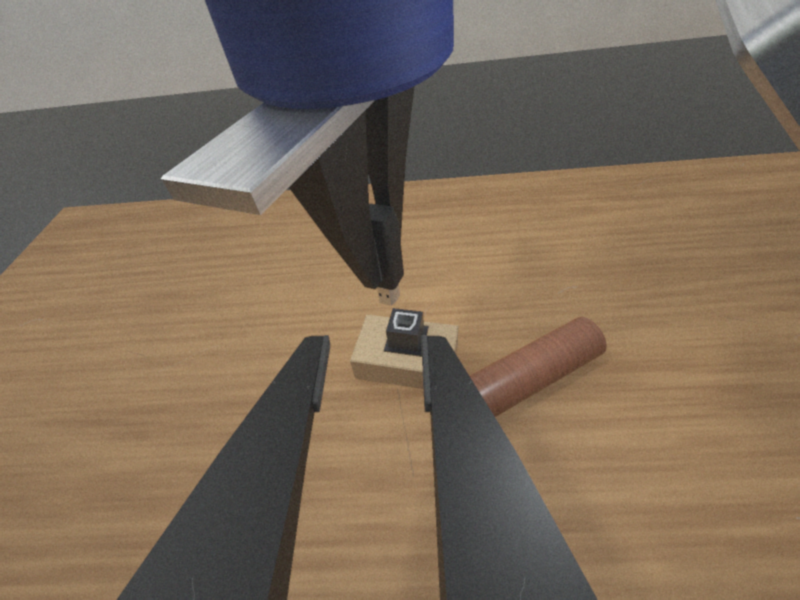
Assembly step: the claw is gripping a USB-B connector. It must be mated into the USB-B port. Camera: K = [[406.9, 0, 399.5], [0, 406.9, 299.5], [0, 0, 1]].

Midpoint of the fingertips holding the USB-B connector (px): [383, 268]

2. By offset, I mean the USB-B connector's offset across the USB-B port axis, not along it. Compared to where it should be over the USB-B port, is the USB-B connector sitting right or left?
left

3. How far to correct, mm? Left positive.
-5.9 mm

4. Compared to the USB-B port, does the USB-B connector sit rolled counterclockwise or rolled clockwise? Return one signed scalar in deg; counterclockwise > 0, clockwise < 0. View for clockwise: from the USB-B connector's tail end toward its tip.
-9

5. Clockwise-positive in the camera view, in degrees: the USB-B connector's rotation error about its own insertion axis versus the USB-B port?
9°
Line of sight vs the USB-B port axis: 40°
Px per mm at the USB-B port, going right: 2.1
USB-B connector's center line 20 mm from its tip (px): [383, 264]
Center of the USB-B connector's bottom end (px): [388, 299]
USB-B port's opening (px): [404, 321]

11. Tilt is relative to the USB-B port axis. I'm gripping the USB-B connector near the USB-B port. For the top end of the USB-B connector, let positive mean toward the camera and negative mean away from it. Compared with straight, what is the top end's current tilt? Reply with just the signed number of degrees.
-3

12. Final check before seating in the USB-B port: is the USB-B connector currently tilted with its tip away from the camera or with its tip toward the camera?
It is tilted with its tip 3° toward the camera.
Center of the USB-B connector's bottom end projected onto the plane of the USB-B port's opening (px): [392, 321]

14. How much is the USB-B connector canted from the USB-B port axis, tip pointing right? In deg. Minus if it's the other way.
0
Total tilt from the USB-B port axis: 3°
